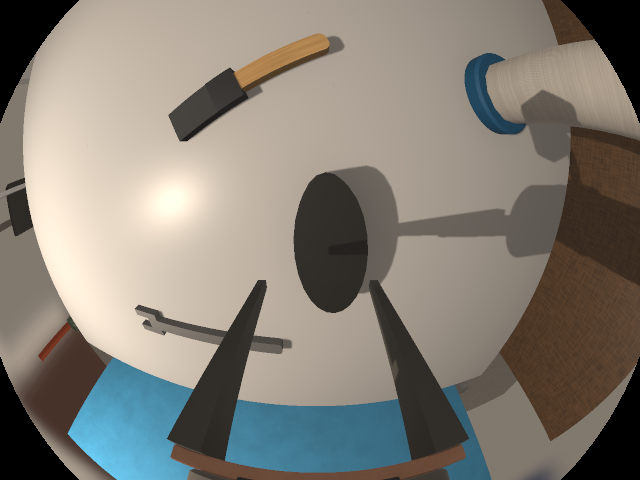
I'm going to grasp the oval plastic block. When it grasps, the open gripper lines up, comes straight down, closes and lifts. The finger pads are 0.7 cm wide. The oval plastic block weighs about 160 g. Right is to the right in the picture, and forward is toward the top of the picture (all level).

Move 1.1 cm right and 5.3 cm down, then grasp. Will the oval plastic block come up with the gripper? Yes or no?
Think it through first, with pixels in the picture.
Open fingertips: (292, 247) and (368, 247)
Their height above the table: 1.7 cm
Way in: clear.
The fingers overlap it by 1.4 cm from their tips.
Width at the pads: 5.8 cm
Once gripped, the pads press on it head-on.
Weight: about 160 g
Center of mass: (330, 247), 0.1 cm horizontally from the middle of where it's gripped
The pads can hold that.
Answer: Yes
